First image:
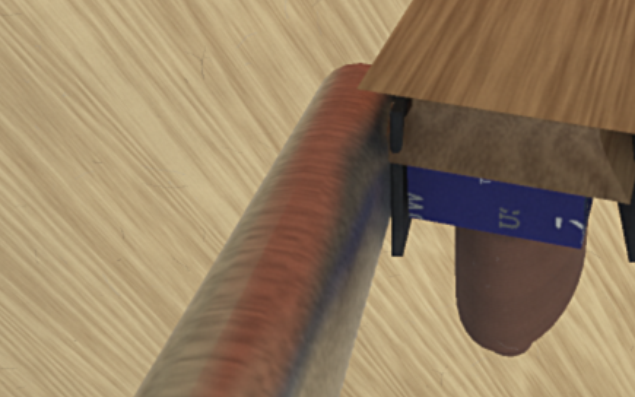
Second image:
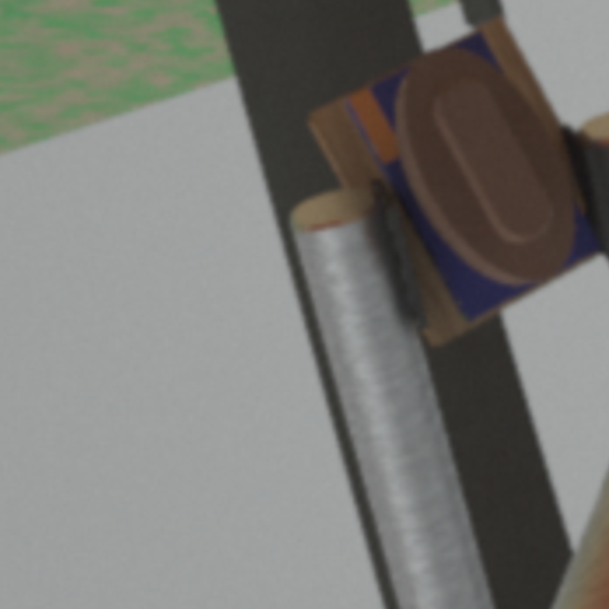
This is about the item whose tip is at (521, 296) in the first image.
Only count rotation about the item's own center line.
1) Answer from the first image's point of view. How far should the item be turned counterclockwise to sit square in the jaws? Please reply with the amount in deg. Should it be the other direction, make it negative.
+12

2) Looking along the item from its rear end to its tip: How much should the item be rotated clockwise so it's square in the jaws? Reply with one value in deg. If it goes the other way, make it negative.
-12

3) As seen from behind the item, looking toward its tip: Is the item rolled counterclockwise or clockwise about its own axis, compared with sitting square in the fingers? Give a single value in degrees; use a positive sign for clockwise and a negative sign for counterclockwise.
+12
